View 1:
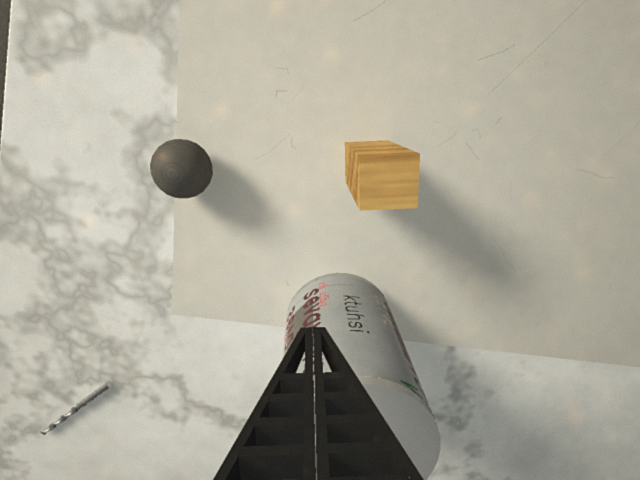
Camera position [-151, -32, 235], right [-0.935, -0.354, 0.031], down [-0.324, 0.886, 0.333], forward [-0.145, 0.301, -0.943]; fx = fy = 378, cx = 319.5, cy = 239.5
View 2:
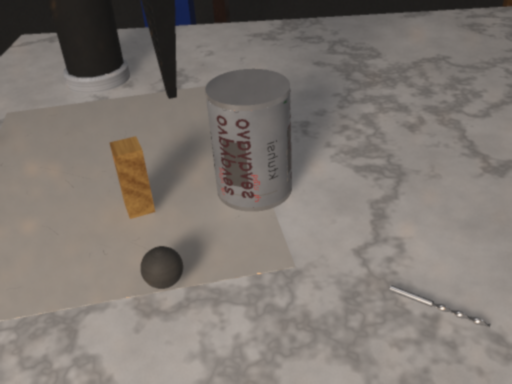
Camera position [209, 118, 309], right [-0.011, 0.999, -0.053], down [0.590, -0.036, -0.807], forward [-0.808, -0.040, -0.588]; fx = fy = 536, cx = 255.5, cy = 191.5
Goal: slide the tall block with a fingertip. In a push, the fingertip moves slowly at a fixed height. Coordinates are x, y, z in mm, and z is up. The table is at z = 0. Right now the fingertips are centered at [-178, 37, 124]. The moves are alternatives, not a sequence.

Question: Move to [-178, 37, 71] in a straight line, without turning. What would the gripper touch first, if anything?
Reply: Nothing

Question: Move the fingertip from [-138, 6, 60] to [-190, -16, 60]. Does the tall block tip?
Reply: Yes.
